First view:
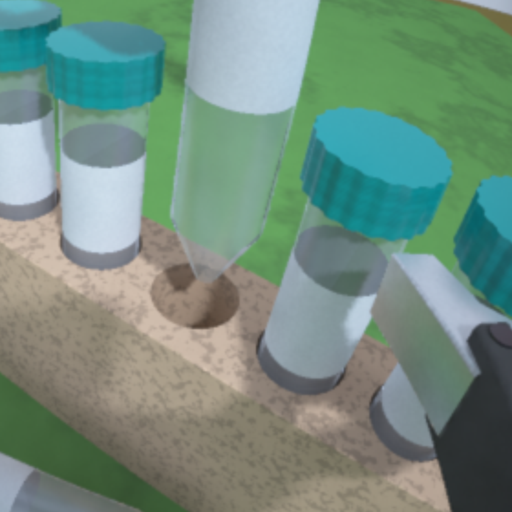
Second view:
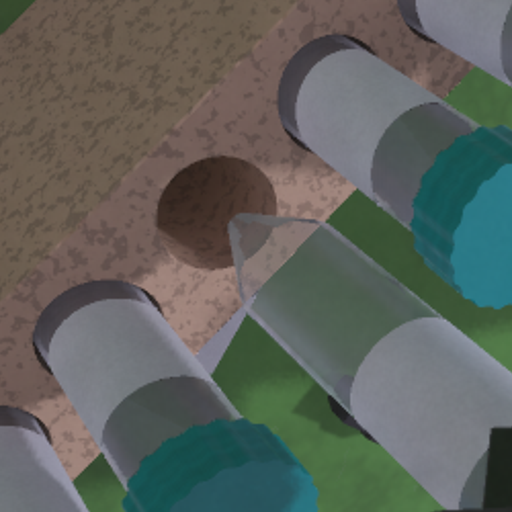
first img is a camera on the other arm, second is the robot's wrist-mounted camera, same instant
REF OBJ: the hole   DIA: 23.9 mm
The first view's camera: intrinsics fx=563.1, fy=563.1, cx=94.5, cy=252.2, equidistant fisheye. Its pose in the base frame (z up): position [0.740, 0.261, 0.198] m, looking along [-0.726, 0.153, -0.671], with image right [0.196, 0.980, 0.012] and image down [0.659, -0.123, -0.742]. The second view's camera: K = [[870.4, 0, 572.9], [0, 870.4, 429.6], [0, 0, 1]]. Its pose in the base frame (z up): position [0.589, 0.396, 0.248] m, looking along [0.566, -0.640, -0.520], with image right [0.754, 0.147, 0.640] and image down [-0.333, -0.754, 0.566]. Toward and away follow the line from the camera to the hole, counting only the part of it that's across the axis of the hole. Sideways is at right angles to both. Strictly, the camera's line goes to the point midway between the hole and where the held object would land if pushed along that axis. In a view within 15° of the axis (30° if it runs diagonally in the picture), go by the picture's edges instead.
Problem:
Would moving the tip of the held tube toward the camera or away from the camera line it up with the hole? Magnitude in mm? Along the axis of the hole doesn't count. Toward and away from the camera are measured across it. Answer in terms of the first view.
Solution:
0 mm
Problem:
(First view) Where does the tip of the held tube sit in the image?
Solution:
[205, 274]
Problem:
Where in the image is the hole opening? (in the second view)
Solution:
[219, 214]
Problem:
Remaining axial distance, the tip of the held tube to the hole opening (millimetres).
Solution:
8 mm
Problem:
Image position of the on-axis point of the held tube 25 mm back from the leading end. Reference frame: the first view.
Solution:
[221, 199]
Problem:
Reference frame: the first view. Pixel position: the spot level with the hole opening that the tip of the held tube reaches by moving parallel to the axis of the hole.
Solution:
[201, 296]
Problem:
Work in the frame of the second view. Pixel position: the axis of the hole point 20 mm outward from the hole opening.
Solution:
[266, 262]
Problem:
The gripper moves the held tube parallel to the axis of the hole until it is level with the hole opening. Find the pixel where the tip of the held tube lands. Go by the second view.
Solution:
[223, 207]
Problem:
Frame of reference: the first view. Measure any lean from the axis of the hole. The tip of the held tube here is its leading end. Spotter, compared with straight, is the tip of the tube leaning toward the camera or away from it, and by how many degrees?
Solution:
Away from the camera, 3.5°
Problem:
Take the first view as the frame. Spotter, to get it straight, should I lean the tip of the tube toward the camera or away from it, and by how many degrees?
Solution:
Toward the camera, 3.5°
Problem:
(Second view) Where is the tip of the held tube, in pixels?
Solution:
[241, 226]
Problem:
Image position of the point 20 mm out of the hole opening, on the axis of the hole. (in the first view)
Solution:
[206, 236]
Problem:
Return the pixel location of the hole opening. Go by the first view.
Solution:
[195, 294]
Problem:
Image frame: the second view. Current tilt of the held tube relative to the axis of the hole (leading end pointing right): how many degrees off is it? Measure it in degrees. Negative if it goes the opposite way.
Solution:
-2.2
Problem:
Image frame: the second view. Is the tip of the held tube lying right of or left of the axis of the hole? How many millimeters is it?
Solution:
right, 2 mm
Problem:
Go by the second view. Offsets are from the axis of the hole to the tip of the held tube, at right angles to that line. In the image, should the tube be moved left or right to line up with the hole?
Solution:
Left
